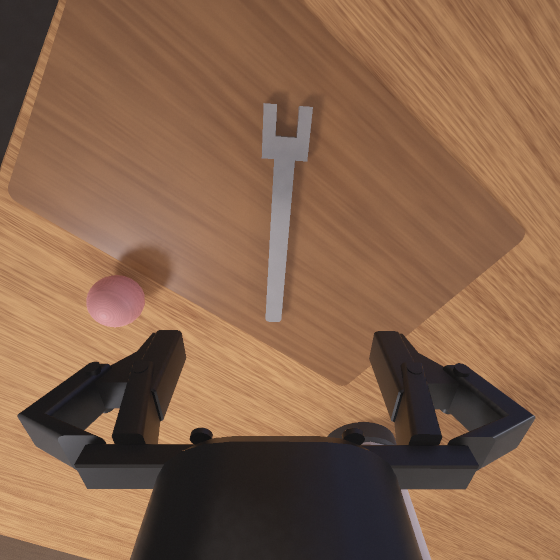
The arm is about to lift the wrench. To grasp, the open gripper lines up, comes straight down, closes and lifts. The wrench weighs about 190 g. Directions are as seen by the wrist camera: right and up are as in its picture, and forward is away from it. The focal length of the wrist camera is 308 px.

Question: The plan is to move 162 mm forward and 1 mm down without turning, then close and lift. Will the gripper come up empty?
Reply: No.

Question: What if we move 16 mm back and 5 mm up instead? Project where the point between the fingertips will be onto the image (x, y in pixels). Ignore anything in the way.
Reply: [277, 340]

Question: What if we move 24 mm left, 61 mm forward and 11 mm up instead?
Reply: [237, 303]

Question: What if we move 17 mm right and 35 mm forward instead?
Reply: [311, 330]

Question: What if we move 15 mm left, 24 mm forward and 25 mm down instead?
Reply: [245, 388]
